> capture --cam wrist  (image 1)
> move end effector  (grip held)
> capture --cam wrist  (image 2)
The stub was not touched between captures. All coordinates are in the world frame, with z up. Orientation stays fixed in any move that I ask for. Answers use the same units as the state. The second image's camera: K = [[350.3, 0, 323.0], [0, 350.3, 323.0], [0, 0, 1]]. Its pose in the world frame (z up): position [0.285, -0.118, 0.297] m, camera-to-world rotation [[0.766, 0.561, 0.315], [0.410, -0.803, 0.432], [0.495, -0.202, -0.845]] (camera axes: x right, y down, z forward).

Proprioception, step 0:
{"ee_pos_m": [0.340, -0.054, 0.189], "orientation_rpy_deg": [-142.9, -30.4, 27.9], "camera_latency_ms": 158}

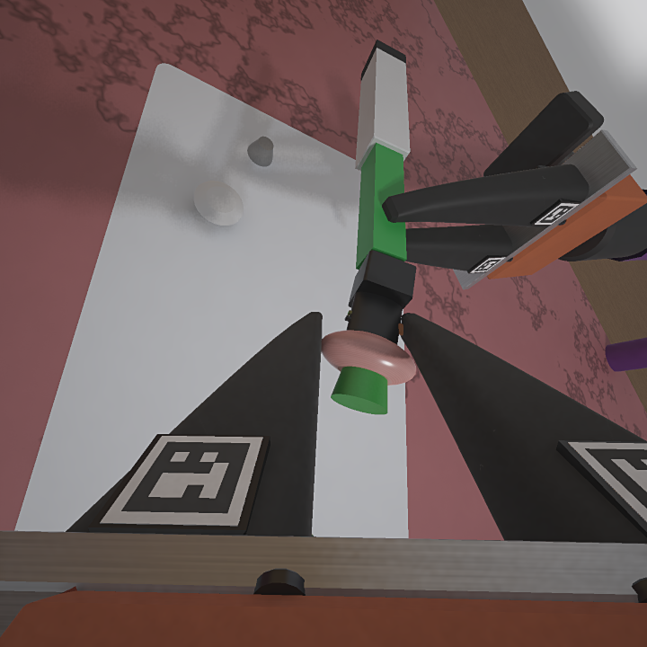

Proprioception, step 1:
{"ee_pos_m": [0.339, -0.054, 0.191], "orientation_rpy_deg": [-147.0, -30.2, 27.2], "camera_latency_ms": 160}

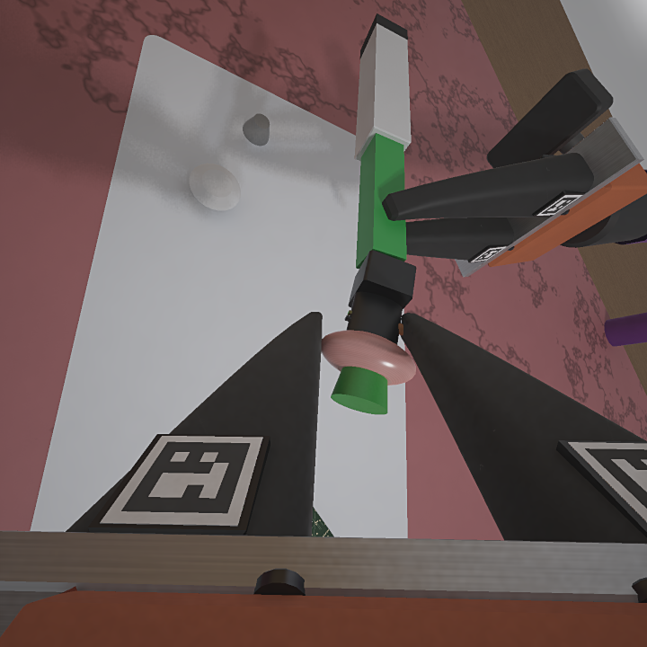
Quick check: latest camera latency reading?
160 ms
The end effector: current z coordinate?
0.191
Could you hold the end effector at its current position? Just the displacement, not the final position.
[0.000, 0.000, 0.000]
